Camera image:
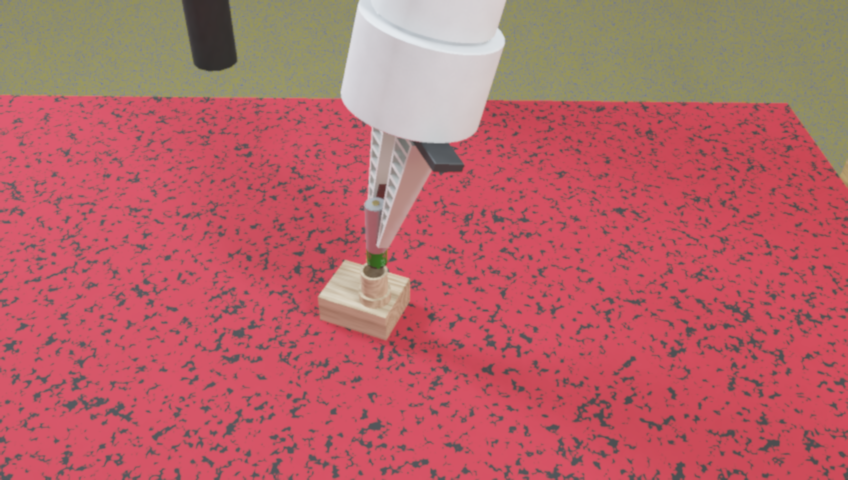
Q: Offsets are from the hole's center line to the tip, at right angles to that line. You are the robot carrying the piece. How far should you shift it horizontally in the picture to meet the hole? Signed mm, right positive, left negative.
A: -2 mm

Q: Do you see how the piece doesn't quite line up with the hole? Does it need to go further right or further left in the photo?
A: It needs to go further left.

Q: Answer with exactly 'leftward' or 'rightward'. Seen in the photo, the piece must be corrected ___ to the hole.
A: leftward
